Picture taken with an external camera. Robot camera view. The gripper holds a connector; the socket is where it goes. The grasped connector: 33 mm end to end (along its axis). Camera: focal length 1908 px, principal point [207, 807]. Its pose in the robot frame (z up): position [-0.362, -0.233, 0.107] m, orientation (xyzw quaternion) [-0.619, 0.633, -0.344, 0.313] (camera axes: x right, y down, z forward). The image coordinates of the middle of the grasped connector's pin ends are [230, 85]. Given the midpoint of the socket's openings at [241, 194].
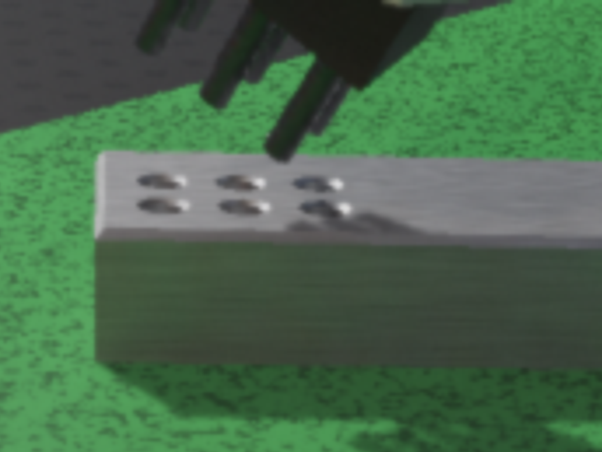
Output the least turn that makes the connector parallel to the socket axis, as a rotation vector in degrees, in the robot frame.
[-25, 19, 0]

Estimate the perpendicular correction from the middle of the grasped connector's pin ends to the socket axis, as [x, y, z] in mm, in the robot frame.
[-0.9, -2.3, 0.0]

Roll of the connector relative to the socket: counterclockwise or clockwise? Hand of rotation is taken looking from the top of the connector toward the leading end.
clockwise

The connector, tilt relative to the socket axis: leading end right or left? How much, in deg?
left, 26°

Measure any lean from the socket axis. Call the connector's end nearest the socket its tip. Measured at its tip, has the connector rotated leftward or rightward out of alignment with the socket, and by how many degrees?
Leftward, 26°

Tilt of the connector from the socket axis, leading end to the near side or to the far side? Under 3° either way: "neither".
far side

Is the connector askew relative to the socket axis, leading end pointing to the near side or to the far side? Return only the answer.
far side

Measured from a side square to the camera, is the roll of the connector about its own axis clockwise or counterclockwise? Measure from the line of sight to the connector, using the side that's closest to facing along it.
clockwise
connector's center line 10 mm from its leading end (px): [262, 30]
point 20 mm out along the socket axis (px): [247, 56]
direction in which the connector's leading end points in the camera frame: [-0.46, 0.52, 0.72]
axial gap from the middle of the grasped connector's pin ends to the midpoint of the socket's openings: 15.6 mm
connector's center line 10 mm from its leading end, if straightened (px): [232, 13]
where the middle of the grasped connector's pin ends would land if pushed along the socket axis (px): [226, 192]
